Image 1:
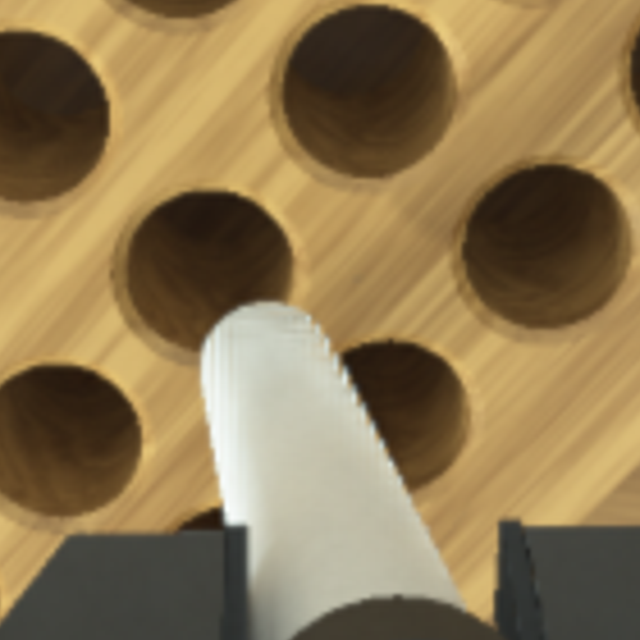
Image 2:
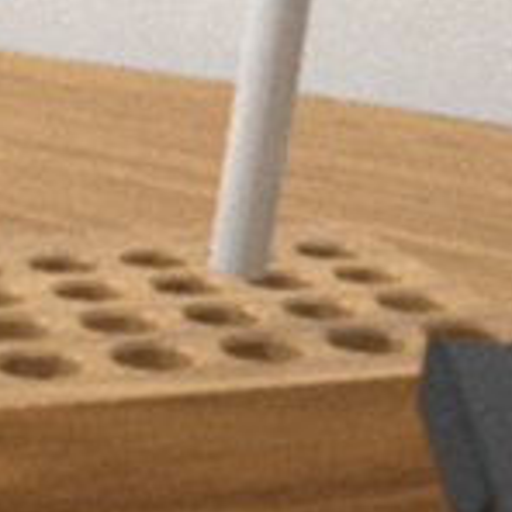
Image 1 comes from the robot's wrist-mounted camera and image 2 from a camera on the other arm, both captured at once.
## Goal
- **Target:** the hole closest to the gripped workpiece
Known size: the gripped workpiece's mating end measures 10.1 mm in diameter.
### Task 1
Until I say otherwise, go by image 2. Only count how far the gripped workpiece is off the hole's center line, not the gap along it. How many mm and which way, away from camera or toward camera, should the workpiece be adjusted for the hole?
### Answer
6.0 mm away from the camera.
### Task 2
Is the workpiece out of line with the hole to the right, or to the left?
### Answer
right
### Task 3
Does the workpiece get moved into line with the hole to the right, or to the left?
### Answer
left
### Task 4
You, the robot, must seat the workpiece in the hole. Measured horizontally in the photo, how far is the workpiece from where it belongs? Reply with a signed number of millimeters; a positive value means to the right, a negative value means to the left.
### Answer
+1.9 mm
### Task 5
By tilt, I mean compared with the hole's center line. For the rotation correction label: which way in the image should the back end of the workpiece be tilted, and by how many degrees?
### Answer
Left, 6.4°
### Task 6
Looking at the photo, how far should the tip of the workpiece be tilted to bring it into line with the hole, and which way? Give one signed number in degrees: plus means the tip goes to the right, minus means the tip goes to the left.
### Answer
6.4°
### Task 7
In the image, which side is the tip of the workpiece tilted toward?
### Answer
Left
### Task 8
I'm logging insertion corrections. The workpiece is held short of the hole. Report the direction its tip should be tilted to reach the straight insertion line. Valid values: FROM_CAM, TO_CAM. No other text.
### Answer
FROM_CAM
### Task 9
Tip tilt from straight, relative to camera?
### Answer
4.1° toward the camera.
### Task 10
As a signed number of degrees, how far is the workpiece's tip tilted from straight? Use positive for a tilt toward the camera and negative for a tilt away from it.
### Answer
+4.1°
